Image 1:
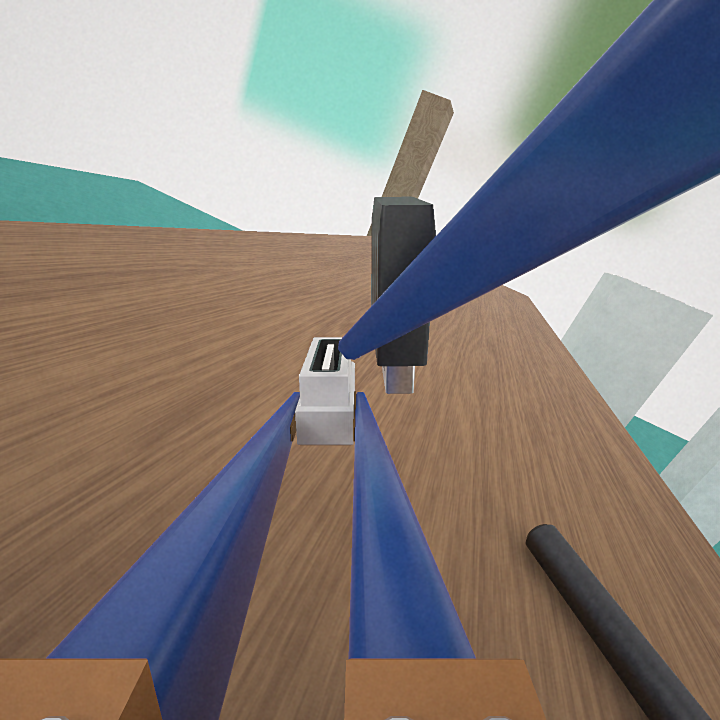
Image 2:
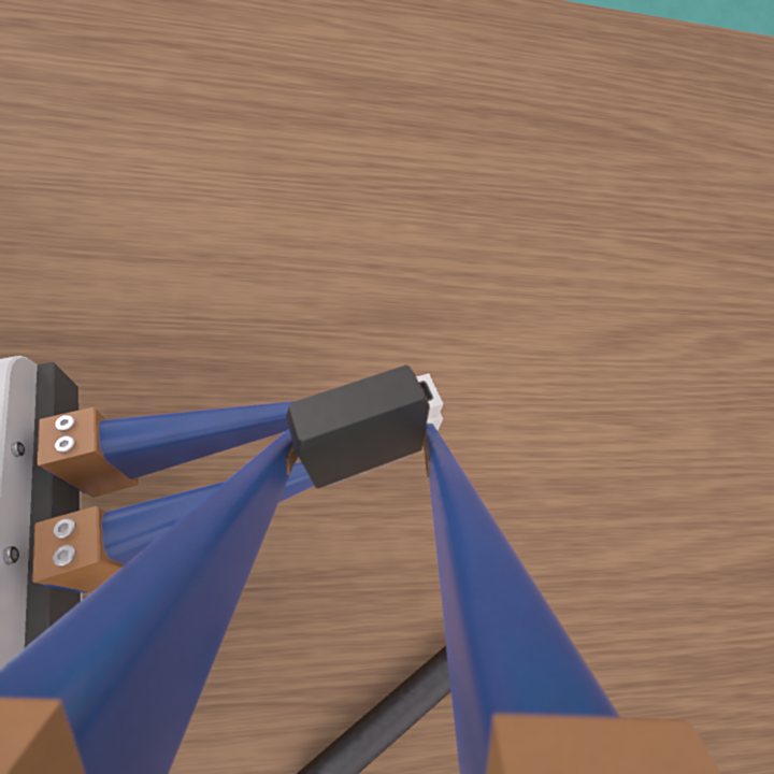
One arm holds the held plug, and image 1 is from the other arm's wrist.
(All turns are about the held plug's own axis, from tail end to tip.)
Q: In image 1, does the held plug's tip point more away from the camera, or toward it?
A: Away

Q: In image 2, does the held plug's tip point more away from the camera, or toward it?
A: Away

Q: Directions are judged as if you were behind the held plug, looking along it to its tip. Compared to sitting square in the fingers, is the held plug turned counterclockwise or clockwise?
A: Counterclockwise

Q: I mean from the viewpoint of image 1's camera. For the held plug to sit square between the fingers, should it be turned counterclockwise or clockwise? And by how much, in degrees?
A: Clockwise, 22.2°
